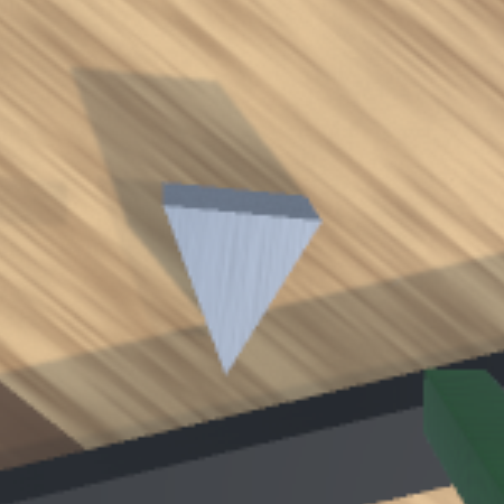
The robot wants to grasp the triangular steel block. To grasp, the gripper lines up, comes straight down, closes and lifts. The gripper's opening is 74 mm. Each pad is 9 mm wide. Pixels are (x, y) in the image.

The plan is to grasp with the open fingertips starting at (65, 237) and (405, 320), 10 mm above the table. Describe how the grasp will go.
It's held firmly, and lifts cleanly.
